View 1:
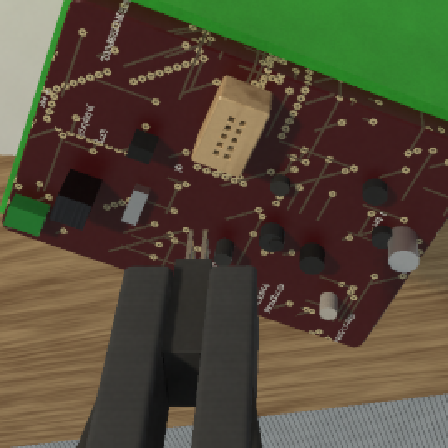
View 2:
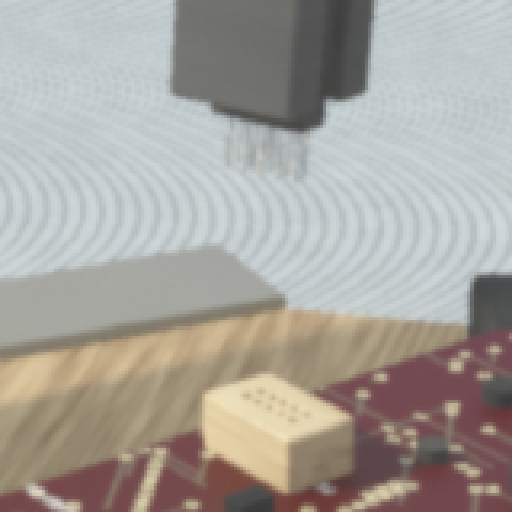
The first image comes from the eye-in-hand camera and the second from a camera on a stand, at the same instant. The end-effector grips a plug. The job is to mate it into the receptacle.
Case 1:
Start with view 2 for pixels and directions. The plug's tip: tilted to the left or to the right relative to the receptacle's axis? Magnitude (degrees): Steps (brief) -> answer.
Tip at (264, 173)
10 mm back along its center line: (269, 99)
If it were straight, that would be at (263, 99)
The difference has a component of 5.9 px to the right
At about 7.66 px/mm, that's 5.9 / 7.66 = 0.8 mm
Its back end leans asin(0.8 / 10) = 5° that way, so its tip points to the left
=> left, 5 deg
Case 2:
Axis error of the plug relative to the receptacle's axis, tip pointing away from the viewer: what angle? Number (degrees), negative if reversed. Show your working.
If it were straight, the plug would be seen about 71° from end-on
It's seen about 74° from end-on
Its back end leans 74 - 71 = 3° away from the viewer, so its tip points toward the viewer
=> -3
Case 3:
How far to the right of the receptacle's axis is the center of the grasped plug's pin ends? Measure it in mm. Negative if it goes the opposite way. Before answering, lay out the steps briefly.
Tip at (264, 173), receptacle at (278, 405)
Gap along the axis ≈ 33.5 mm
Pushed straight in, it lands at (264, 402)
Its miss has a component of 13.3 px to the left
Scale that way ≈ 7.2 px/mm
Offset = 13.3 / 7.2 = 1.8 mm
=> -1.8
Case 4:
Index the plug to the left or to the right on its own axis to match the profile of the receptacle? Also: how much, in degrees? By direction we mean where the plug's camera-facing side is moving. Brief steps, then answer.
Across its tip, its midline runs from (228, 164) to (300, 181)
Matched to the receptacle, that would run from (238, 161) to (289, 184)
So it's rolled about 22° to the right
=> left, 22 deg
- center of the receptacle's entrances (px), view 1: (229, 138)
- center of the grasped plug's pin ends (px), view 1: (200, 251)
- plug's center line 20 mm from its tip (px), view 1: (187, 354)
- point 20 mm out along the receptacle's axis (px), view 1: (214, 205)
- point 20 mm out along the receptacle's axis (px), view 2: (278, 270)
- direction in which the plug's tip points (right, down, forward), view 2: [-0.10, 0.91, 0.41]
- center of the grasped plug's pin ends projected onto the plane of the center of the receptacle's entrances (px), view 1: (228, 131)
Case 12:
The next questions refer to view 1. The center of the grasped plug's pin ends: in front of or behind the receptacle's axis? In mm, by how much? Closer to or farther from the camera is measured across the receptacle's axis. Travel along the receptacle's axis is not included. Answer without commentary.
in front, 1.9 mm
